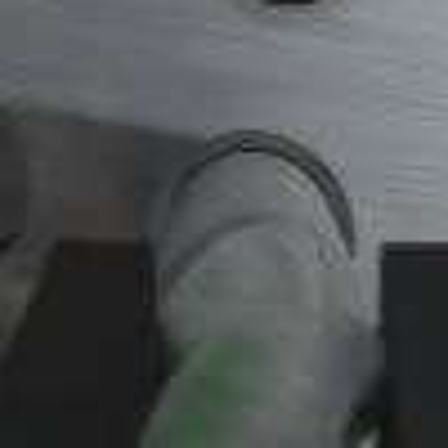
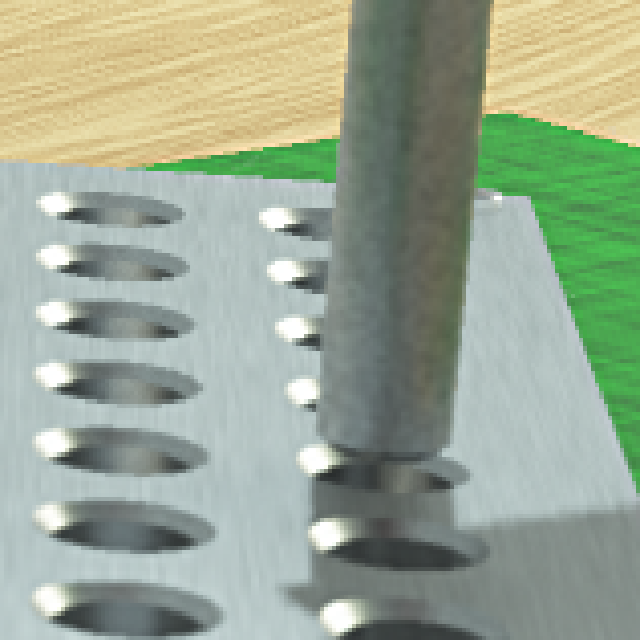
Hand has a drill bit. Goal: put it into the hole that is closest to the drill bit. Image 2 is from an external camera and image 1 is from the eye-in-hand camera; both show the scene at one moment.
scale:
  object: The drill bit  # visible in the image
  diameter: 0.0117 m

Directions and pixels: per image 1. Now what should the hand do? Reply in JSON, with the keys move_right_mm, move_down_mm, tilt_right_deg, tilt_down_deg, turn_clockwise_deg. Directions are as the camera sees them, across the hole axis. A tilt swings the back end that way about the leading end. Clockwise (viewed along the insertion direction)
{"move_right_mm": 0.0, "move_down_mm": 0.3, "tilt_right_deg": 0, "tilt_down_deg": 0, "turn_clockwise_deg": 0}
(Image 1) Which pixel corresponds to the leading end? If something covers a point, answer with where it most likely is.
(251, 237)
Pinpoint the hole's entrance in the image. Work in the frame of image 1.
(251, 238)
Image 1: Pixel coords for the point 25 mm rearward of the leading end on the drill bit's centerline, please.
(257, 286)
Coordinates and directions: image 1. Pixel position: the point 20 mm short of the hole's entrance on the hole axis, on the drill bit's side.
(255, 275)
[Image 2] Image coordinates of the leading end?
(382, 447)
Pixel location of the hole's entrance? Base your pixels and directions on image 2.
(383, 467)
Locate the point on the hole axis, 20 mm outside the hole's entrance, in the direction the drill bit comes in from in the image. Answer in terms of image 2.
(403, 236)
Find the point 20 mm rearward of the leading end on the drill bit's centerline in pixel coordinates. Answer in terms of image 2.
(403, 215)
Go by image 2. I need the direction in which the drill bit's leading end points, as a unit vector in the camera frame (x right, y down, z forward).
[-0.09, 0.95, 0.29]
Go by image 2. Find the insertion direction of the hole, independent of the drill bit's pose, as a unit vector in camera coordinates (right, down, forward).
[-0.08, 0.95, 0.30]
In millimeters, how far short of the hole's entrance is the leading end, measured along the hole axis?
2 mm
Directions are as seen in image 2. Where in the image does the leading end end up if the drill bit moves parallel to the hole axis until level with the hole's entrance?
(380, 467)
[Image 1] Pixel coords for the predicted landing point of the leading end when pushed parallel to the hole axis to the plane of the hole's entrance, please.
(251, 234)
